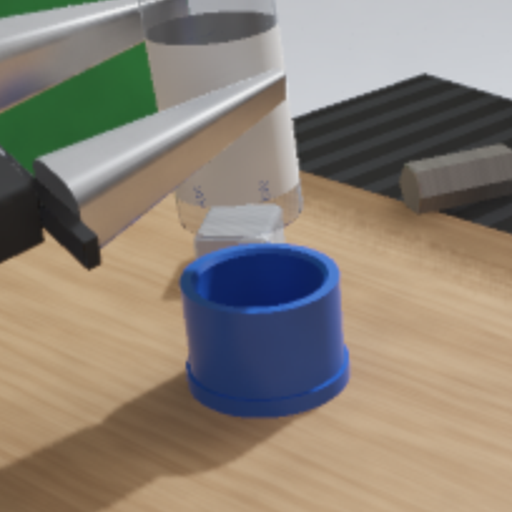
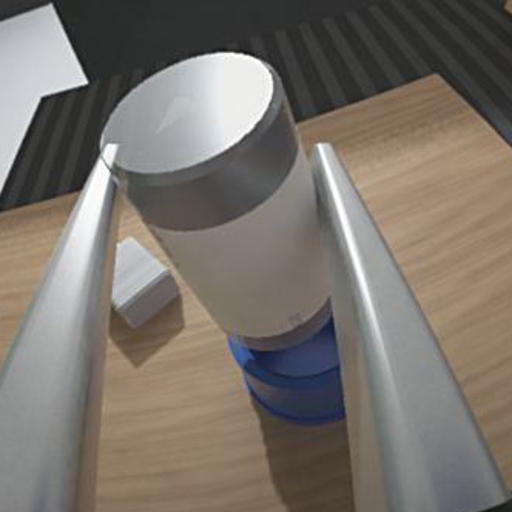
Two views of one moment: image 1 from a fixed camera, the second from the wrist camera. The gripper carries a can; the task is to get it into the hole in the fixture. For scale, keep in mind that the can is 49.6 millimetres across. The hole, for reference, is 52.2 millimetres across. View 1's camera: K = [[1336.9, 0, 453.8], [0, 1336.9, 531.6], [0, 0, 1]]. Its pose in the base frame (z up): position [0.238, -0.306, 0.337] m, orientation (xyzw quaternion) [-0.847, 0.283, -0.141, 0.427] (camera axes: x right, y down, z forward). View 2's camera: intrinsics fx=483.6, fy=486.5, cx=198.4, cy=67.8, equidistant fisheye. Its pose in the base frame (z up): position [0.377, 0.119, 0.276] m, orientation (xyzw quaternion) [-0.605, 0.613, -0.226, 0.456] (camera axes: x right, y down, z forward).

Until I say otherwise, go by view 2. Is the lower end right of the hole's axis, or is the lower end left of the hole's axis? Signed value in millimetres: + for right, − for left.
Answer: -7.2
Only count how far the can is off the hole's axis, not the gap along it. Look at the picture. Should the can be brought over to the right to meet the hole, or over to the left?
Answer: right
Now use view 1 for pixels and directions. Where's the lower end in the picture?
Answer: (242, 217)
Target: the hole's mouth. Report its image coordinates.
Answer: (259, 276)
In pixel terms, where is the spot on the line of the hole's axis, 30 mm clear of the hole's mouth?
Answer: (253, 206)
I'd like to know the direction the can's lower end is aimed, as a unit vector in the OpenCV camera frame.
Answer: [0.07, 0.82, 0.56]
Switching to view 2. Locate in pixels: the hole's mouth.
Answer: (303, 316)
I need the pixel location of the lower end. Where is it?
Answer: (276, 293)
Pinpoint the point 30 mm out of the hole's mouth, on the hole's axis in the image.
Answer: (292, 278)
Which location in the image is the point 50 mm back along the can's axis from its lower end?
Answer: (236, 212)
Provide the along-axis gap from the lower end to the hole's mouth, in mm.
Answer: 23.4 mm
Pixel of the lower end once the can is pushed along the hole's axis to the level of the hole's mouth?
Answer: (286, 321)
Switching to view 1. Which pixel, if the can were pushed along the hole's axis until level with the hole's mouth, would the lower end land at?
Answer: (247, 271)
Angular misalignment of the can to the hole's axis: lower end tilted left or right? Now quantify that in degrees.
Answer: right, 3°
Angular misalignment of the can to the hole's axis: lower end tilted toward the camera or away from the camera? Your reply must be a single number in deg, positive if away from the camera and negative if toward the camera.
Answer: -3
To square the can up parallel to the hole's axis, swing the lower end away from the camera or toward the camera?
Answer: away
